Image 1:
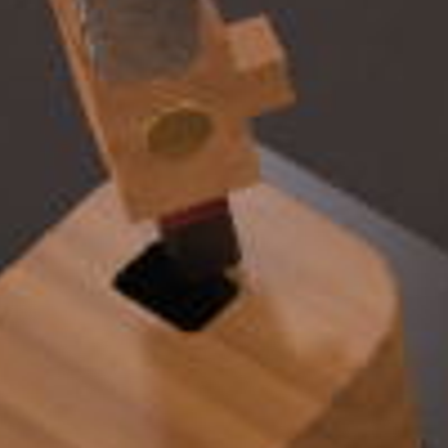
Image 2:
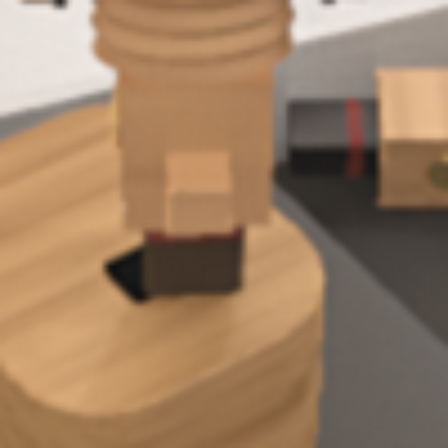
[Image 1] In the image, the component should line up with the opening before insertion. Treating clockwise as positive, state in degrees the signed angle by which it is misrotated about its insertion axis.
+31°
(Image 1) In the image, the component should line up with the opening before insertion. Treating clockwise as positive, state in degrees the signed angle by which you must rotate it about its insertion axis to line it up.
-31°
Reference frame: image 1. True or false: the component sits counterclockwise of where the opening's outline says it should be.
False.
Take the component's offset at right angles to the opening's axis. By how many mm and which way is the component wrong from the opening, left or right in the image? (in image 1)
3 mm right
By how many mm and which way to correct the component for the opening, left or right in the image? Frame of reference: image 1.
3 mm left
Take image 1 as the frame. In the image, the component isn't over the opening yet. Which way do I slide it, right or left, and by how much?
Left, 3 mm
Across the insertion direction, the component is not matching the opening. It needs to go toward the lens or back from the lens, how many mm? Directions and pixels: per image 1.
Toward the lens, 3 mm.
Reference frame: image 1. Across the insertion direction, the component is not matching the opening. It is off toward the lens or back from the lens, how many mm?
Back from the lens, 3 mm.
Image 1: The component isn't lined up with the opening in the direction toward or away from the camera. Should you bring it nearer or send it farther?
Nearer
